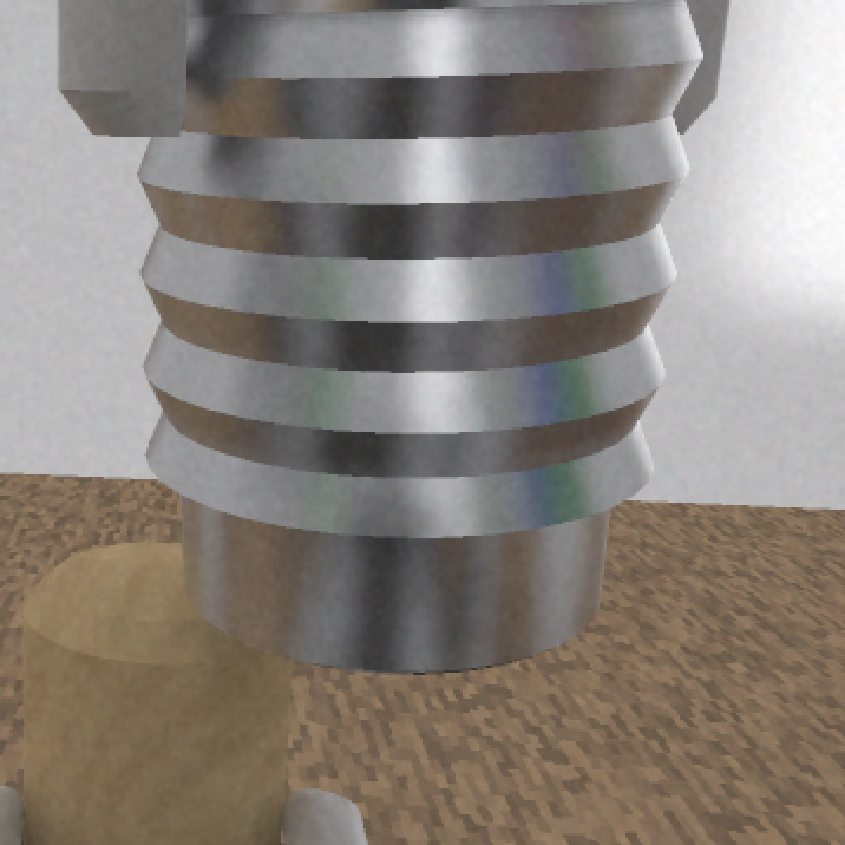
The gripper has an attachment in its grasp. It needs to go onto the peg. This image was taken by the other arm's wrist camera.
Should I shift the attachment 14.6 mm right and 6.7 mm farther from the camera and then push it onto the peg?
No. That move goes the wrong way. Tilt the attachment's back end 2.9 deg right and 2.1 deg farther from the camera, pivoting on its leading end. Shift the attachment 14.6 mm left and 6.7 mm farther from the camera. Then slide it straight on.
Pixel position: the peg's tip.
(160, 579)
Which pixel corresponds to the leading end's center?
(386, 583)
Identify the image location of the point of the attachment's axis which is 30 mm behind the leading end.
(407, 64)
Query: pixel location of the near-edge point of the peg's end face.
(148, 621)
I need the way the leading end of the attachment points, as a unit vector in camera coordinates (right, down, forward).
[0.03, 0.92, 0.39]
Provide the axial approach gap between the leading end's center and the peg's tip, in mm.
3.2 mm
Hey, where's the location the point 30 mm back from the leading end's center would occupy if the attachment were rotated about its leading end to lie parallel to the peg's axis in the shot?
(435, 64)
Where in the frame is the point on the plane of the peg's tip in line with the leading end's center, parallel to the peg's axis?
(381, 631)
